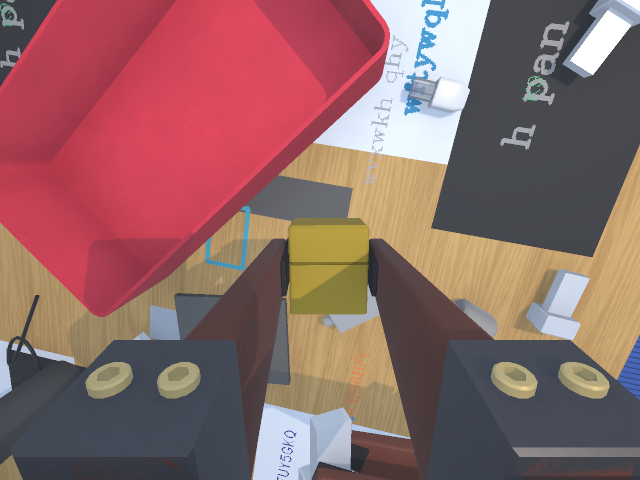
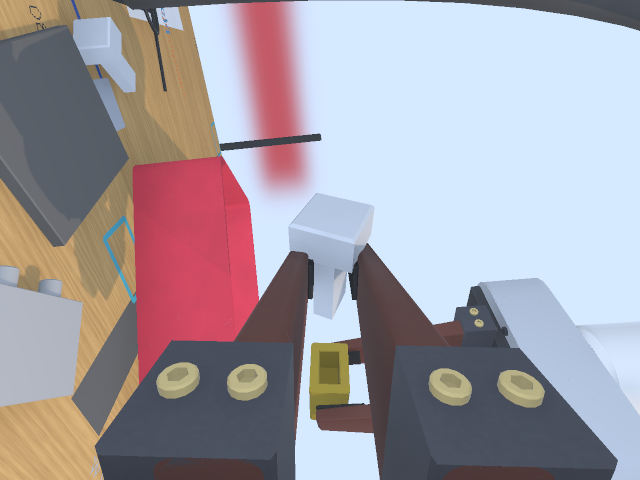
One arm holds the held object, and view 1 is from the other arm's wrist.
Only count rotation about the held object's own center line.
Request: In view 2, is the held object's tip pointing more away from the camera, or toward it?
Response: away
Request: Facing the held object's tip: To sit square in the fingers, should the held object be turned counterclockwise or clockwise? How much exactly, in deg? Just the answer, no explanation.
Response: clockwise, 22 degrees
